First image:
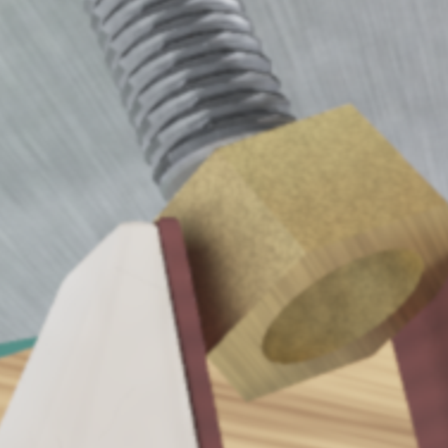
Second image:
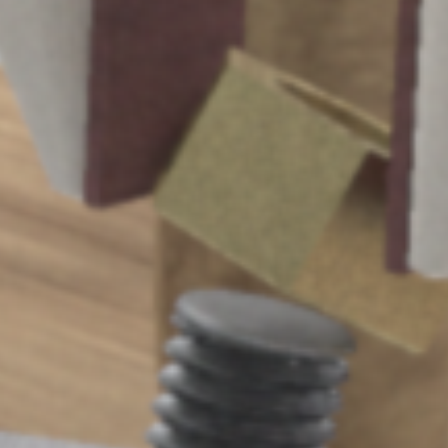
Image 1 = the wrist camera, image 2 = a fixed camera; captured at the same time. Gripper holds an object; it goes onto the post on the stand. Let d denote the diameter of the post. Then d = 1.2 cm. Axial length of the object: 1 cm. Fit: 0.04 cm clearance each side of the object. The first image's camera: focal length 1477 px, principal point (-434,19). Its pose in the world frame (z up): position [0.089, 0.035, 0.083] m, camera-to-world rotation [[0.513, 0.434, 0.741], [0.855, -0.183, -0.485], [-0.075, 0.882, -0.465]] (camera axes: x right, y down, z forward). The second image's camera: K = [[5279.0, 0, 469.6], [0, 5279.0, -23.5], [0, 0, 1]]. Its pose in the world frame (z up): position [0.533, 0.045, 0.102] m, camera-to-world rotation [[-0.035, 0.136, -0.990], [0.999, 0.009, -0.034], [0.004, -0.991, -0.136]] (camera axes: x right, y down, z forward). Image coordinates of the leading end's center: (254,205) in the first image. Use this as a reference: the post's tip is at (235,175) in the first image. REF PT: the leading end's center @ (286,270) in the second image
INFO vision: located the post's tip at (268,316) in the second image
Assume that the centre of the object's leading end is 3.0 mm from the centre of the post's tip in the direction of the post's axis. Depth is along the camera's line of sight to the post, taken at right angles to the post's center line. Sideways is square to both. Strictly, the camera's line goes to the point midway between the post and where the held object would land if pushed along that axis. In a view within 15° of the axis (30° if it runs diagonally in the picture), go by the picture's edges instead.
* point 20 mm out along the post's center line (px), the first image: (342,421)
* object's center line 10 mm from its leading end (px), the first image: (340,306)
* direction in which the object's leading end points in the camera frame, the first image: [-0.30, -0.65, 0.70]
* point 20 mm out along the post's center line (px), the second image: (342,10)
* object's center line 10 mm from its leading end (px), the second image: (363,131)
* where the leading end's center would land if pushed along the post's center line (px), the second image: (275,316)
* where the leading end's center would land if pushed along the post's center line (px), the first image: (239,171)
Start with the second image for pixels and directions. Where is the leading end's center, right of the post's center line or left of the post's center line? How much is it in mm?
0.4 mm right
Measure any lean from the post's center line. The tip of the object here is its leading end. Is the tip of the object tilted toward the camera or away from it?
toward
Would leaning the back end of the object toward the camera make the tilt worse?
No
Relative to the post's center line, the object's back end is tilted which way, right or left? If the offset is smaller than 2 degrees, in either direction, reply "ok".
right
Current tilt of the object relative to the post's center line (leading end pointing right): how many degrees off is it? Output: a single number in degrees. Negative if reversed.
-15.2
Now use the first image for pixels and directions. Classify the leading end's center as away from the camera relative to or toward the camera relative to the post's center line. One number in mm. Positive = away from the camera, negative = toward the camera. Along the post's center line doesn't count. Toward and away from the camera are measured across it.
-0.6
